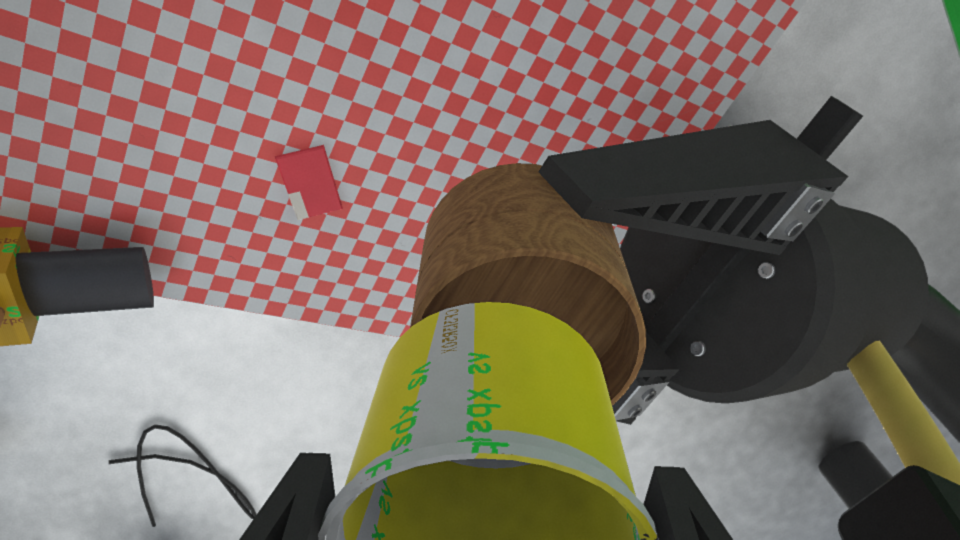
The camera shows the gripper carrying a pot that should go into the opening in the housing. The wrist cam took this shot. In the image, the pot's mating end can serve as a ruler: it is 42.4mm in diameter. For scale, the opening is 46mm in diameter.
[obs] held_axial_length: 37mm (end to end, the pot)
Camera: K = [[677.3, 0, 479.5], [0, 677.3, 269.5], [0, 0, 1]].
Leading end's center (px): (492, 392)
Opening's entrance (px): (526, 351)
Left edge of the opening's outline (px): (415, 356)
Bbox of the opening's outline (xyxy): [415, 256, 638, 432]
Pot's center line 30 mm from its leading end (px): (488, 529)
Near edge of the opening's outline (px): (524, 256)
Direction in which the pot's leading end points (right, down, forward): [0.03, -0.55, 0.84]
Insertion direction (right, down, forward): [0.01, -0.53, 0.85]
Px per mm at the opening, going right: 4.9
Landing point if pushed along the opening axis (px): (491, 350)
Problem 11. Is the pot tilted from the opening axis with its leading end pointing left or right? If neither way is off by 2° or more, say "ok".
ok
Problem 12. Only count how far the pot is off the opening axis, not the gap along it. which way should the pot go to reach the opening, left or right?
right
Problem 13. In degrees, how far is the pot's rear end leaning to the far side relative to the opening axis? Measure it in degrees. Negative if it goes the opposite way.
1
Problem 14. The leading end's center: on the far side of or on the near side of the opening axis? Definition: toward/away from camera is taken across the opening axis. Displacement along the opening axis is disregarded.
Near side
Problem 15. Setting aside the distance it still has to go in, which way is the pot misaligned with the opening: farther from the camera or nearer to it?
Nearer
